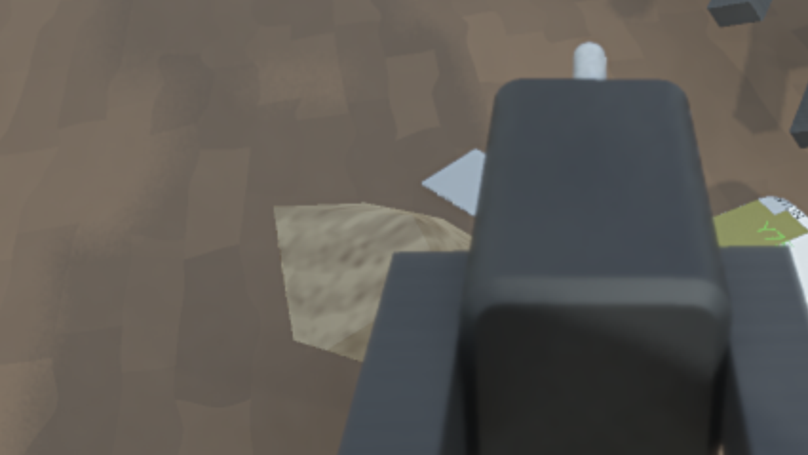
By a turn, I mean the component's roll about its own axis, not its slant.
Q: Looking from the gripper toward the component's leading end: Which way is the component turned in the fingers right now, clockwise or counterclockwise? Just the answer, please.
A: Clockwise
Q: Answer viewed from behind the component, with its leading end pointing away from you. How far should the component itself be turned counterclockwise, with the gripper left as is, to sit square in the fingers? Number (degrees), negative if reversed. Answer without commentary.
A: 2
